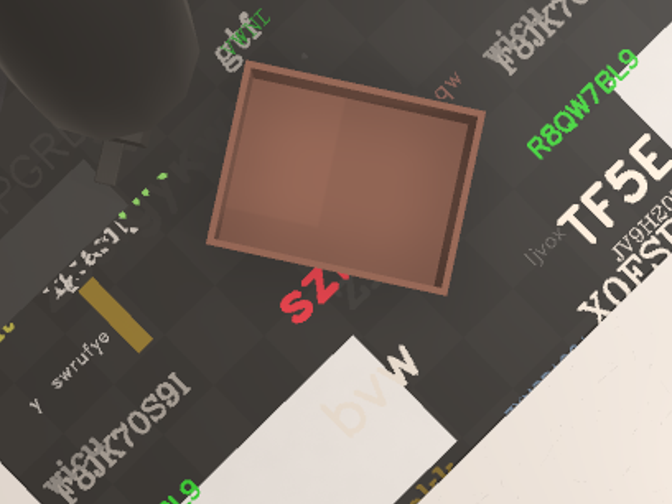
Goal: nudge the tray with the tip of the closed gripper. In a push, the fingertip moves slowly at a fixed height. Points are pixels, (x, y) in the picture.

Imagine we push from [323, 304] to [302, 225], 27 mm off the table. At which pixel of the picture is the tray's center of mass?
[344, 180]

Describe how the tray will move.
It slides, and turns clockwise by about 15° (seen from above).
